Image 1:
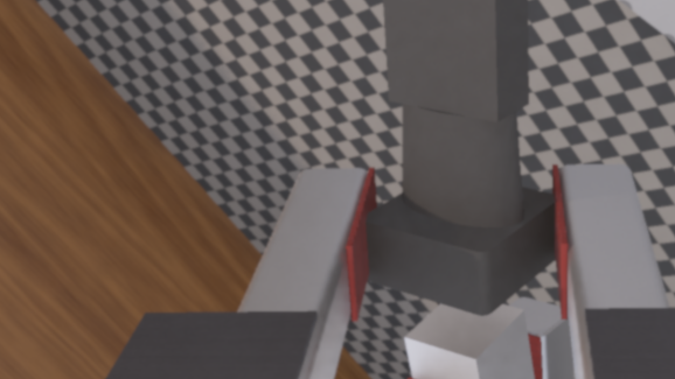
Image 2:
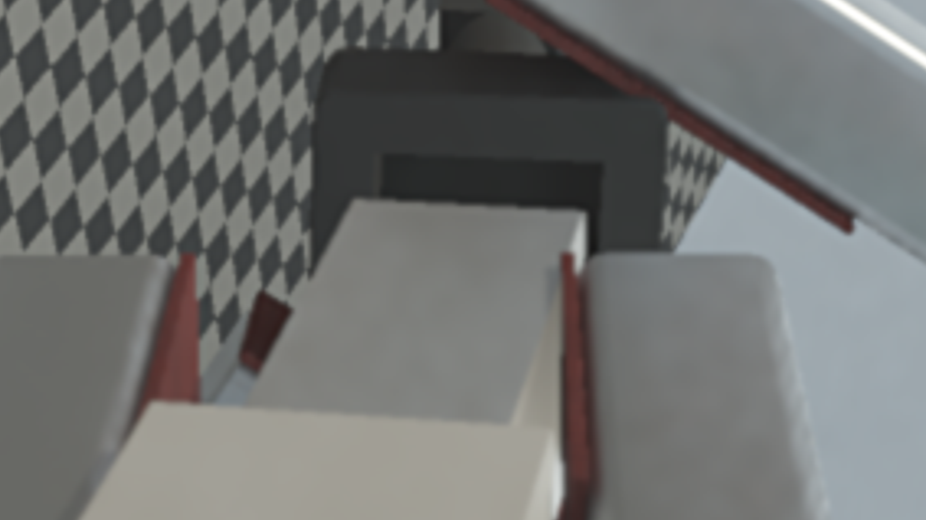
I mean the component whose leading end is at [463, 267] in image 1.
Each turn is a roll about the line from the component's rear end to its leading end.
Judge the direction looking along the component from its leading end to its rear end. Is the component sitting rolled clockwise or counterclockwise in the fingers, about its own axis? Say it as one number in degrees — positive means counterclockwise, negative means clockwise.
31
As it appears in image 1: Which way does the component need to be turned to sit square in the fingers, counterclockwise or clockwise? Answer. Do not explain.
Counterclockwise
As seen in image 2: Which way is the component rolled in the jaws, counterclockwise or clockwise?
Counterclockwise
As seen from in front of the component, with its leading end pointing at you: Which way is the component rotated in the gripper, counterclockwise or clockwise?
Counterclockwise
